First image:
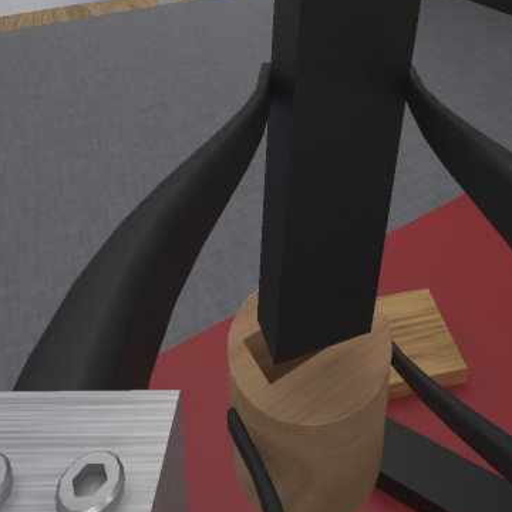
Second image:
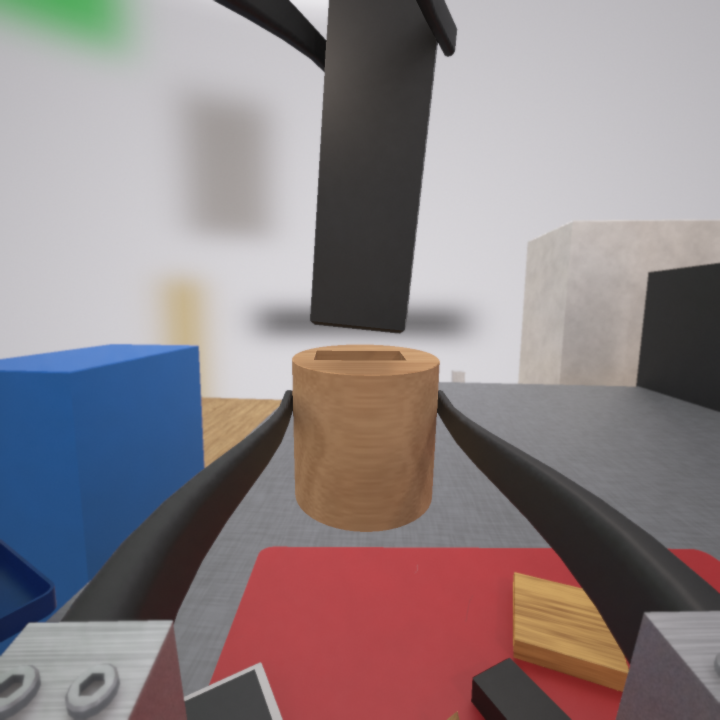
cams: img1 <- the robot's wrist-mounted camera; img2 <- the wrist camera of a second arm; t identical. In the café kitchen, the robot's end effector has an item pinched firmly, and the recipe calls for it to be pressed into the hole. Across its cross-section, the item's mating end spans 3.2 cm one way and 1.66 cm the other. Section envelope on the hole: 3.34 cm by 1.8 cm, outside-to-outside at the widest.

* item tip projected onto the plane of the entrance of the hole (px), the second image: (359, 360)
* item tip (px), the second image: (359, 326)
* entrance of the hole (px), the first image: (299, 334)
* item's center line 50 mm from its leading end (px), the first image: (326, 198)
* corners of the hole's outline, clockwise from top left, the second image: (316, 350), (399, 351), (406, 360), (313, 360)
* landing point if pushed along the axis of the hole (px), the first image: (313, 355)
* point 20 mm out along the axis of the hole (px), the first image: (299, 290)
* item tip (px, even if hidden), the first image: (313, 328)
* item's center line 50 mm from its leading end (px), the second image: (372, 174)
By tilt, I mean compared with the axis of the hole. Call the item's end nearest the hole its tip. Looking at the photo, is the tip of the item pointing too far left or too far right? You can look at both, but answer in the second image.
It's pointing too far left.
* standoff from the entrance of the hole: 12.0 mm
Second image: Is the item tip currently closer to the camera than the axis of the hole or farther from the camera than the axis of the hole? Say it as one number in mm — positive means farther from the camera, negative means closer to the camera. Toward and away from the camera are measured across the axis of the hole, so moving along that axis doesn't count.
-8.5
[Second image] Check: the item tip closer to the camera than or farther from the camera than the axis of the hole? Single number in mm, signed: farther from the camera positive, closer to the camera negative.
-8.5
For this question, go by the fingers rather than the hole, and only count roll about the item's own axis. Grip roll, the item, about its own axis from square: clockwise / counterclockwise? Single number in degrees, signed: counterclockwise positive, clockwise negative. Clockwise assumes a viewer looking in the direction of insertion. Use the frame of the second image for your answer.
23
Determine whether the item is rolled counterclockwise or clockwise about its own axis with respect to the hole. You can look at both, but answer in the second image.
clockwise
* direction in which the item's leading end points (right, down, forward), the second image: [-0.08, 0.97, 0.21]
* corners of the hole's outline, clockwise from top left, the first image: (242, 340), (324, 292), (355, 329), (270, 385)
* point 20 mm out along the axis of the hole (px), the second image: (359, 302)
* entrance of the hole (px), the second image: (359, 355)
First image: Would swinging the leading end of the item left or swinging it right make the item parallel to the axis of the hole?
right
